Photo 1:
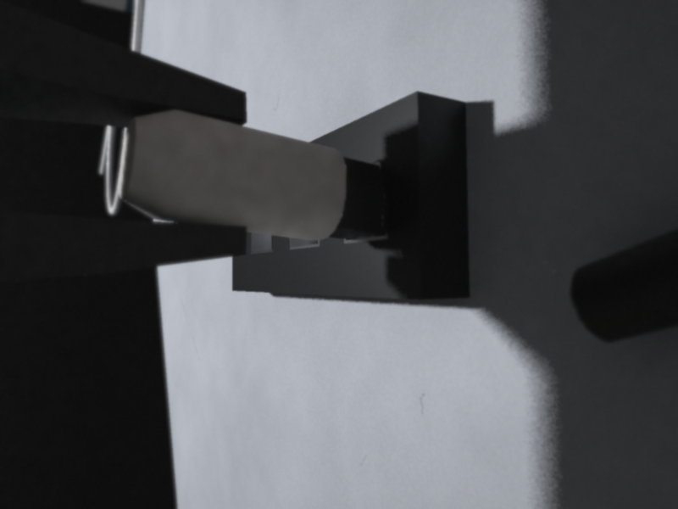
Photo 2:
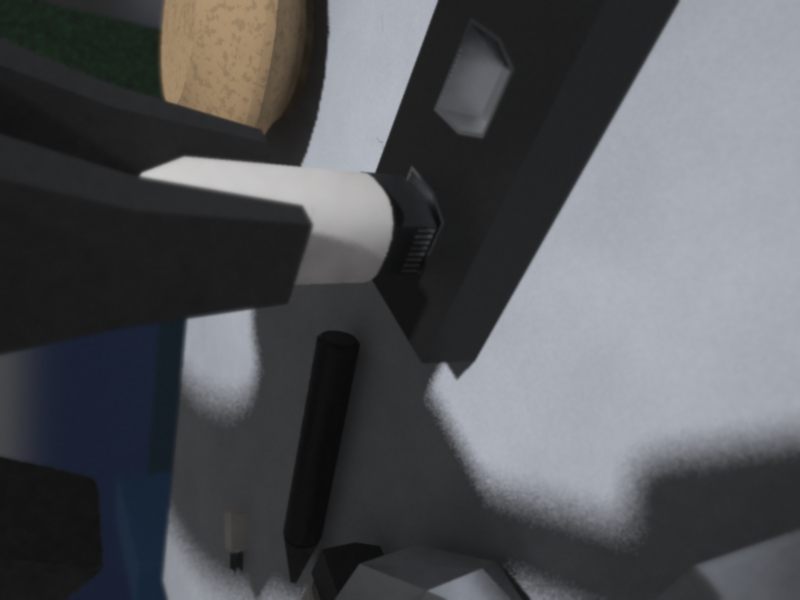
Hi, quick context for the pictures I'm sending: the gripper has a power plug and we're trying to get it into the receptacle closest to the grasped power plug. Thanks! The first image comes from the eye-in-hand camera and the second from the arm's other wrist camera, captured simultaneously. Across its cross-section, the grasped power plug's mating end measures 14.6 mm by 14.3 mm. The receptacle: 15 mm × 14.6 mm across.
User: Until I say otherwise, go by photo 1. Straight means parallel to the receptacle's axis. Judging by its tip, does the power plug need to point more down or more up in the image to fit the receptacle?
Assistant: up
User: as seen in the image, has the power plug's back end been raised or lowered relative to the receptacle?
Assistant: it's been raised.
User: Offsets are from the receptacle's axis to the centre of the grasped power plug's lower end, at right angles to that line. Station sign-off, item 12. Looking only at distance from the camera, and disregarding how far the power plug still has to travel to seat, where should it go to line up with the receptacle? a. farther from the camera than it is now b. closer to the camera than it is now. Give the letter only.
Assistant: a
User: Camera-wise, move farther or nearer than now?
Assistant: Farther
